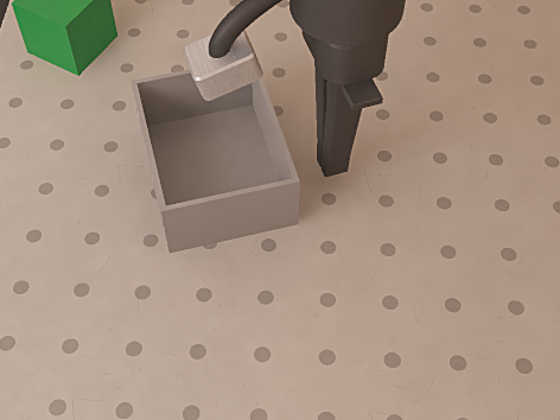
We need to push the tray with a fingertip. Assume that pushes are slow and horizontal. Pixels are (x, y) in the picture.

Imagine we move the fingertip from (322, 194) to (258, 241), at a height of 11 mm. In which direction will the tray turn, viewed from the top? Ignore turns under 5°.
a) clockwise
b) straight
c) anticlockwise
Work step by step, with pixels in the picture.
In the picture, it goes mostly left.
The center of mass is at (214, 157). Projected to the push's height, it's at (214, 165).
The push's line passes below the center of mass.
Pushing left, below the center of mass, turns it clockwise.
Answer: a
